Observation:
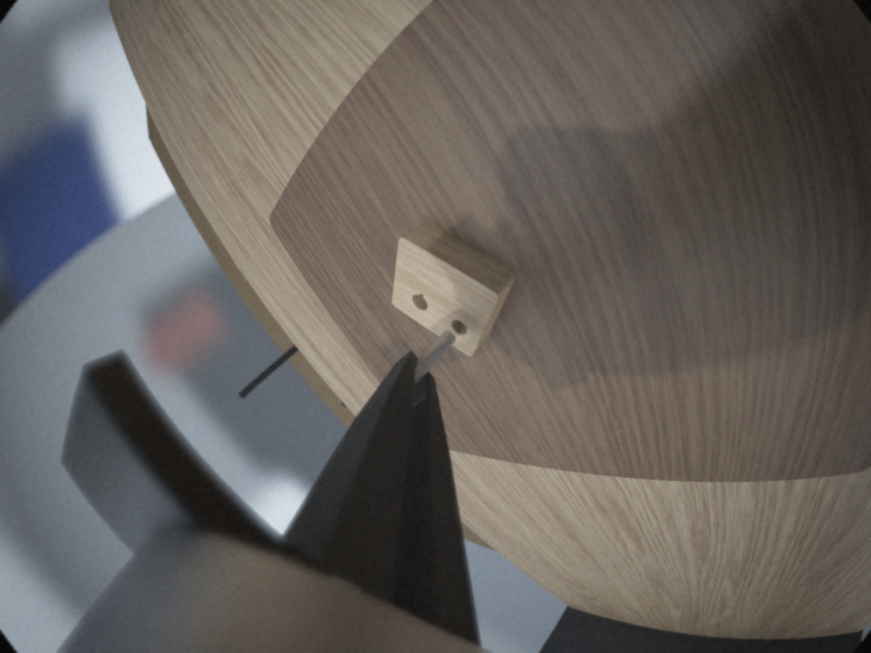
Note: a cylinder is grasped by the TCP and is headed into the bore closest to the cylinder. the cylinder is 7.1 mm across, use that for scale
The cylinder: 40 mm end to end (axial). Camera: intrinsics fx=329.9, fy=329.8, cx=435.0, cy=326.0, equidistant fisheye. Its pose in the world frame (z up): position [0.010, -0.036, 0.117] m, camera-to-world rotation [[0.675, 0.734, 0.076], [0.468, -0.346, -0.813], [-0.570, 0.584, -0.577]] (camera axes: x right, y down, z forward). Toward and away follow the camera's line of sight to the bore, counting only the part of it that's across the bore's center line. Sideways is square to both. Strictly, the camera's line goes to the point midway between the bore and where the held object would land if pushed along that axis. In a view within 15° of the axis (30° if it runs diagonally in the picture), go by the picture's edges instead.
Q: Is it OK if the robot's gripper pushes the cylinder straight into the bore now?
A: Yes. It's lined up and straight, so slide it straight in.
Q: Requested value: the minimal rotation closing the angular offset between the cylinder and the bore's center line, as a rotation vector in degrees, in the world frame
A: [0, 0, 0]
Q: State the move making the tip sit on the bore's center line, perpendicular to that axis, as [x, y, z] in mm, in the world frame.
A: [0.4, 0.5, 0.0]
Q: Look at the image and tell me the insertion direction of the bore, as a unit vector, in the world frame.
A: [0.00, 0.00, -1.00]
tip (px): [449, 336]
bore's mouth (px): [458, 327]
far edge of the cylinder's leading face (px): [446, 339]
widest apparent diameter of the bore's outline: 18 px
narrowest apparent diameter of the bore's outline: 11 px
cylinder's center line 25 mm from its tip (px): [418, 370]
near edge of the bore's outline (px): [462, 323]
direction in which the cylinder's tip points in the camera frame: [0.57, -0.58, 0.58]
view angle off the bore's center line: 52°
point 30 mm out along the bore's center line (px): [422, 368]
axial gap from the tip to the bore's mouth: 7 mm
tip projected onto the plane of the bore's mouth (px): [457, 327]
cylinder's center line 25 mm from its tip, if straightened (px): [418, 370]
